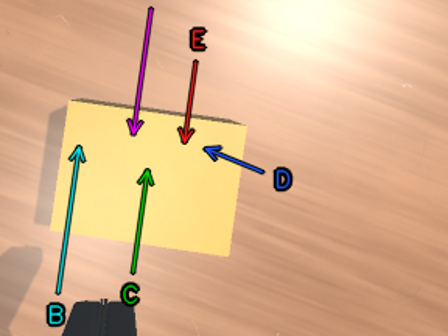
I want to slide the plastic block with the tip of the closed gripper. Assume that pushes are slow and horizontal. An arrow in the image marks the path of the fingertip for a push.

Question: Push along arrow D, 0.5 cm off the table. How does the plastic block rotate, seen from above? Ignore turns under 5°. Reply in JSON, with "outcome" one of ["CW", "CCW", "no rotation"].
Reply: {"outcome": "CCW"}
